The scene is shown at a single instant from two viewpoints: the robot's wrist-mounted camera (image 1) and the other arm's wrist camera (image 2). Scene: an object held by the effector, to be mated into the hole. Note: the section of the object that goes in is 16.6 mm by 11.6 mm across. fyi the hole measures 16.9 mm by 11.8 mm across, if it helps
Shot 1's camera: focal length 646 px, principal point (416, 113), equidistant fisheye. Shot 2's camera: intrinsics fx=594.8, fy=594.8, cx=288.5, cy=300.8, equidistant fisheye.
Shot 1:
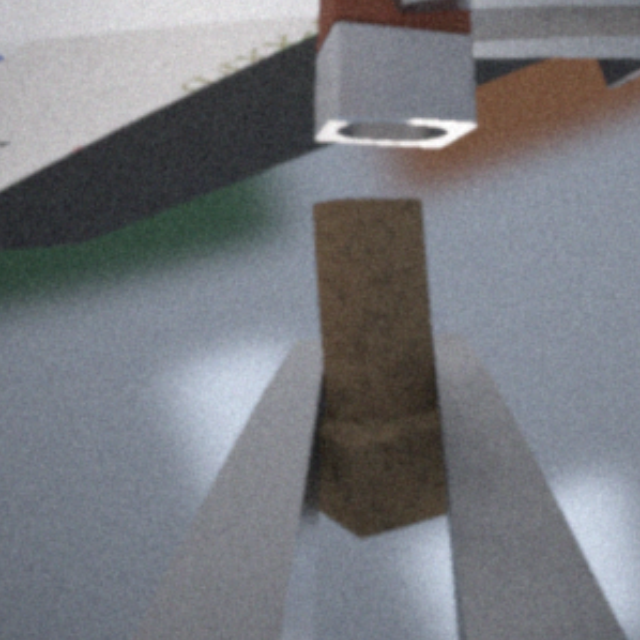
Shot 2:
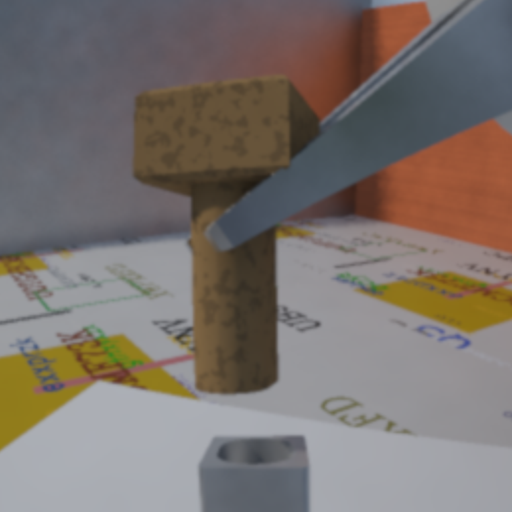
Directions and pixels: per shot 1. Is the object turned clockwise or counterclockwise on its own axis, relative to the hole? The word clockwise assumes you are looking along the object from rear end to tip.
clockwise
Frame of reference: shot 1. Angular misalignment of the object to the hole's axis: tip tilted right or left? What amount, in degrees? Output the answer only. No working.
3.2 degrees left
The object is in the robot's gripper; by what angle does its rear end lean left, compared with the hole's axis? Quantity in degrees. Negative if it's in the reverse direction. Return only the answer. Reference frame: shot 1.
-3.2
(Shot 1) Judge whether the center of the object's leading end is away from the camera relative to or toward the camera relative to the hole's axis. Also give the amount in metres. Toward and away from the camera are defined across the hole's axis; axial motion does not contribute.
0.0020 m away
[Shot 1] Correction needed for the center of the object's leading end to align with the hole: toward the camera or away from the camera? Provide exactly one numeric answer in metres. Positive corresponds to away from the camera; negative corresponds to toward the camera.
-0.0020
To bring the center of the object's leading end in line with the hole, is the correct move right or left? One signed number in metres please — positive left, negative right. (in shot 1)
-0.0038
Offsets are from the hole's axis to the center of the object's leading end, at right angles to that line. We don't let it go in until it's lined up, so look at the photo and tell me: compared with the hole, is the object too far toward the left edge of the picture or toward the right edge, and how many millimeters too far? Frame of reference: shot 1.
Toward the left edge, 3.8 mm
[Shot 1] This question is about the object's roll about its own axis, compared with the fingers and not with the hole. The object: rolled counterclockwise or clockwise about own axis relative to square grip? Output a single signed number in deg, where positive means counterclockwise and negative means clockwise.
-31.8
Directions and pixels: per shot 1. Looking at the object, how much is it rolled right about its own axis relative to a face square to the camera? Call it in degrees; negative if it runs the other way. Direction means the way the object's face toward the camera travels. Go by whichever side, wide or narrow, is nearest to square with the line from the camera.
+28.8
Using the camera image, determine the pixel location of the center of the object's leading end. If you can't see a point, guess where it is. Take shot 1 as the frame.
(367, 202)
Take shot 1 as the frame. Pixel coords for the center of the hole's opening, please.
(392, 132)
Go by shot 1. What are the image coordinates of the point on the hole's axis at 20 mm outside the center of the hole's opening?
(395, 270)
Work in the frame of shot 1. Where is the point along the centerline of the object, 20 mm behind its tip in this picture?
(377, 339)
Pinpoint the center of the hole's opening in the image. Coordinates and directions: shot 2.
(256, 450)
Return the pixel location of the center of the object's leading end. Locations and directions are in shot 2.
(237, 383)
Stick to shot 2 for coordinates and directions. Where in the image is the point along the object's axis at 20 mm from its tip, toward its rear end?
(235, 256)
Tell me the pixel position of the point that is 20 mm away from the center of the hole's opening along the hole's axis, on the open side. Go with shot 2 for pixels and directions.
(253, 321)
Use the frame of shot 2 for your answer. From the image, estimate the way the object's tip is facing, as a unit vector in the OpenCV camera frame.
[0.01, 1.00, 0.05]
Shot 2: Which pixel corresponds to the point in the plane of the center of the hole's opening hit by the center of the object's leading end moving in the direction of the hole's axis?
(239, 445)
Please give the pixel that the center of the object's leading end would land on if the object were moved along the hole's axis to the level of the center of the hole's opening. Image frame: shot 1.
(367, 135)
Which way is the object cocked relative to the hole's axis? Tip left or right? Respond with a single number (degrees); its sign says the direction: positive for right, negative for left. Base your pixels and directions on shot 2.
+0.1
